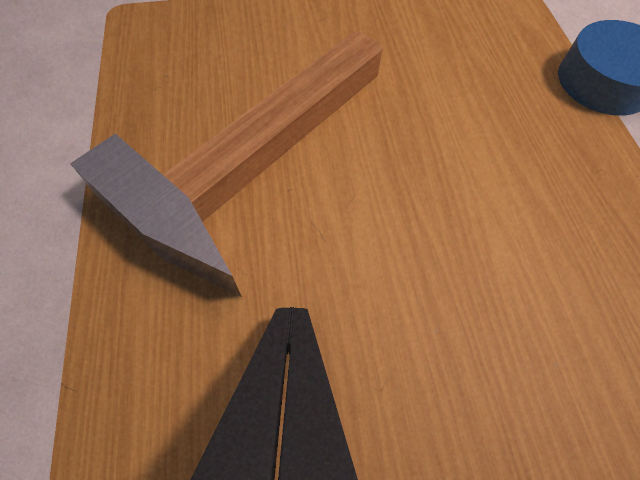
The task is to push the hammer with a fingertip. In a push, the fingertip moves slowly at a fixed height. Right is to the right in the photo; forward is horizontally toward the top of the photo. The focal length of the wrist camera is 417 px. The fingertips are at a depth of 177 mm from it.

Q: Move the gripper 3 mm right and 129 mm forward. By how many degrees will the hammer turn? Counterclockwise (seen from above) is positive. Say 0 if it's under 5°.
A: 11

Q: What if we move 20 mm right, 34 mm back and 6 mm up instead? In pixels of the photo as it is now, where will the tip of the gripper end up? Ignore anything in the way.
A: [341, 393]
